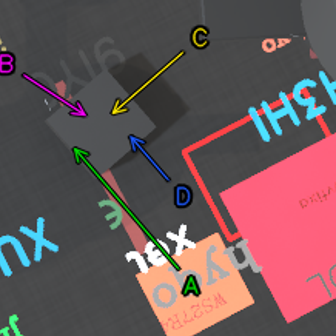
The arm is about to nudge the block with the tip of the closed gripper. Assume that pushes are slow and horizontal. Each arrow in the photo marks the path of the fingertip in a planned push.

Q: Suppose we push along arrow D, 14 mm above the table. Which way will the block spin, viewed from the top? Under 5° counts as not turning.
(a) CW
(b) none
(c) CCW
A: c
